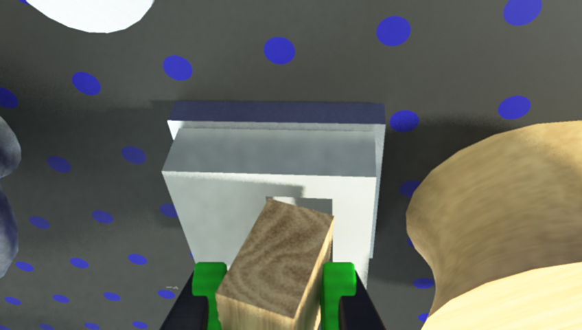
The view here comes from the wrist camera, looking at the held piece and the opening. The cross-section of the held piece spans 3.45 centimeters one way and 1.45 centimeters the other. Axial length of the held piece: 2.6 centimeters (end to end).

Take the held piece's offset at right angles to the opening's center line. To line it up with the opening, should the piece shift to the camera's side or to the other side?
the other side
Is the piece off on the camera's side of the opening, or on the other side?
the camera's side
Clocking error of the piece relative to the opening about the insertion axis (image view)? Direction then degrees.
CW 4 deg
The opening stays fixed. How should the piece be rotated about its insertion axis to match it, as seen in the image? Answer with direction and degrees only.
counterclockwise 4 degrees
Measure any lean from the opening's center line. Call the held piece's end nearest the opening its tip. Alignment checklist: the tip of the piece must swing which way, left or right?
left
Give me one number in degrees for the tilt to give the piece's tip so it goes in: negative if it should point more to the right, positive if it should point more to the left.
+14°
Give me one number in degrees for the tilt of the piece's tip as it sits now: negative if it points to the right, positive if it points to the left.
-14°
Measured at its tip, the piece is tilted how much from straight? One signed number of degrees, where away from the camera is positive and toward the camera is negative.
+5°
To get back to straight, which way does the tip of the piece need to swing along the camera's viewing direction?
Toward the camera
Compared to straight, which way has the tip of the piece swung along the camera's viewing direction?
Away from the camera
